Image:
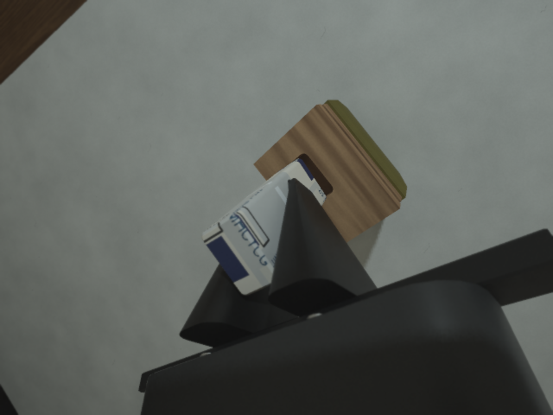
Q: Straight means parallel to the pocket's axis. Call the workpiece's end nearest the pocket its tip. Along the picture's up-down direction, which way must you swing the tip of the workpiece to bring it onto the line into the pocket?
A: Downward

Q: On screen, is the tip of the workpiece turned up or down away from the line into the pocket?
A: up

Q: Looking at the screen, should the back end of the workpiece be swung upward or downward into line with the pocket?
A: upward

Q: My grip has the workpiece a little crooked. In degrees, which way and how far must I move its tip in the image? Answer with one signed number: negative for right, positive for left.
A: -3°

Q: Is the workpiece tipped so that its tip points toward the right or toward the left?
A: Its tip points toward the left.

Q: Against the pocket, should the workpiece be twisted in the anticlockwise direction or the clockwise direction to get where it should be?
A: anticlockwise

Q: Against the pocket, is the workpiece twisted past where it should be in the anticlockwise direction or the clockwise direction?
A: clockwise

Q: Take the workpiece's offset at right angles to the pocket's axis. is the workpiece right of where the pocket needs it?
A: yes

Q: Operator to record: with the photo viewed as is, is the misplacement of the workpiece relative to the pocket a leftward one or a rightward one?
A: Rightward
